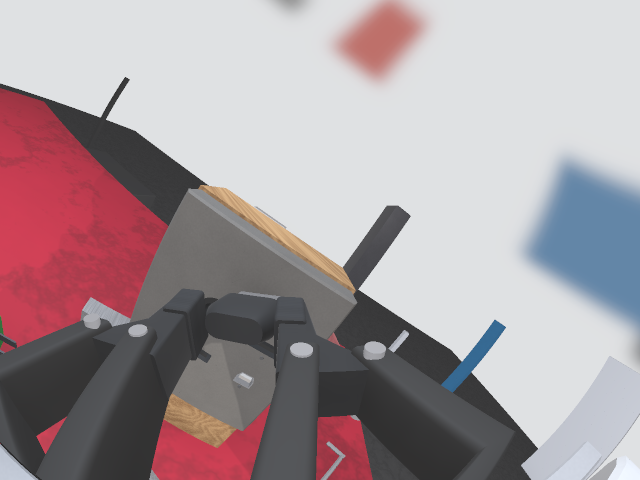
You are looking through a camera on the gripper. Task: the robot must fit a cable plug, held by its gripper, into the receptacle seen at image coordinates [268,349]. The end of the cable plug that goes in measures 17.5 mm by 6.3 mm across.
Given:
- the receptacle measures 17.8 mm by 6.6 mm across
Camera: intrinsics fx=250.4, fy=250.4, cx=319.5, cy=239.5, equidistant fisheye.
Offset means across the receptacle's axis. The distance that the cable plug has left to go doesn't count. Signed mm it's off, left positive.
8.8 mm
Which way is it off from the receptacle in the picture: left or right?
Left
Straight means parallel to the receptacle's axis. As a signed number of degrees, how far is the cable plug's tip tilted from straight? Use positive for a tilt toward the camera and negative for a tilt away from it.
-4°
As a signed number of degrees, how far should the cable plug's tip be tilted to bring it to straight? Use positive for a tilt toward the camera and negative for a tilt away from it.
+4°
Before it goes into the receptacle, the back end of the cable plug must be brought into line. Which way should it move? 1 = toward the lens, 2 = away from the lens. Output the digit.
2
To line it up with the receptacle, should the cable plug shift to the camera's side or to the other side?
the other side
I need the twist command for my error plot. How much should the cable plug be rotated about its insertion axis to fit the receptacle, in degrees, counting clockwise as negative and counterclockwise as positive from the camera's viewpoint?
-31°
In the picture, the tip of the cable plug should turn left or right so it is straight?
left
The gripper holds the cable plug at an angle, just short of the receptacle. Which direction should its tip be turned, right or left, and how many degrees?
Left, 9 degrees
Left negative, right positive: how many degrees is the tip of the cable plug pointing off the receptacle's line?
9°
